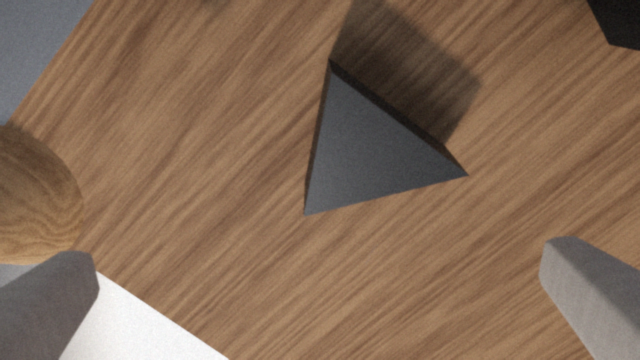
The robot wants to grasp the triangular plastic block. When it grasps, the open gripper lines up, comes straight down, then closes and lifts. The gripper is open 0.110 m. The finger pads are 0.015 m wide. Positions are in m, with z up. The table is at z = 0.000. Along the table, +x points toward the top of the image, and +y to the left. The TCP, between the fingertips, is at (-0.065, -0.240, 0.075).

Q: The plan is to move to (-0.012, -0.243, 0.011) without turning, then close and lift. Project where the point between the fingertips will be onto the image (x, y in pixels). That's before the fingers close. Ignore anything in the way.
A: (323, 20)

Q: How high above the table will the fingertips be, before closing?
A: 0.011 m

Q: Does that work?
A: No
